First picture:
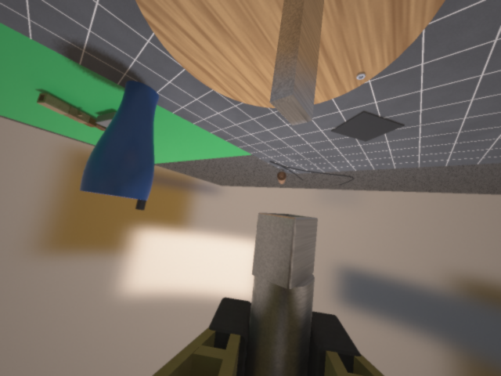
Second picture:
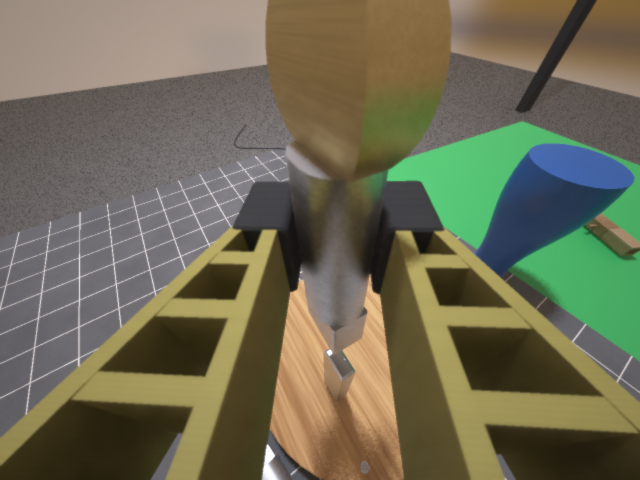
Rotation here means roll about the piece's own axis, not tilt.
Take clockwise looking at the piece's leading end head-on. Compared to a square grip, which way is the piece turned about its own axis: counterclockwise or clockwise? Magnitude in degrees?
clockwise, 32 degrees

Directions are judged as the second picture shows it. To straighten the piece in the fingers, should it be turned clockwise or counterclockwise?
clockwise

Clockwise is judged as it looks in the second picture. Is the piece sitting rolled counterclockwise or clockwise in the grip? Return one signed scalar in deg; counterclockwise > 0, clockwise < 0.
32
